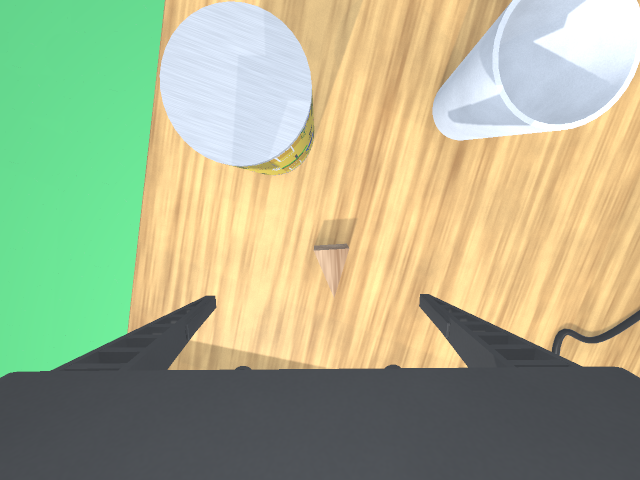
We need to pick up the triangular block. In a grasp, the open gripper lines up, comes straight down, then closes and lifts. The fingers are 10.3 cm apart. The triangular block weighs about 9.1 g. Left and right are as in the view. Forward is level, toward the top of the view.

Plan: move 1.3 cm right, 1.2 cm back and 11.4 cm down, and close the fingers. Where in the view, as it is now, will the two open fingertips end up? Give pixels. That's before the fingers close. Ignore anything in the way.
(276, 263) and (388, 263)

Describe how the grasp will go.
It's held firmly, and lifts cleanly.

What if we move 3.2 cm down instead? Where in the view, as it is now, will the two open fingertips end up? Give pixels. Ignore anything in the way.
(234, 280) and (401, 279)

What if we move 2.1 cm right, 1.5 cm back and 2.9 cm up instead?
(244, 363) and (491, 361)

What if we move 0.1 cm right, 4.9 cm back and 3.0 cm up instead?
(202, 435) and (439, 432)

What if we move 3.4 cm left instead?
(147, 301) and (352, 300)
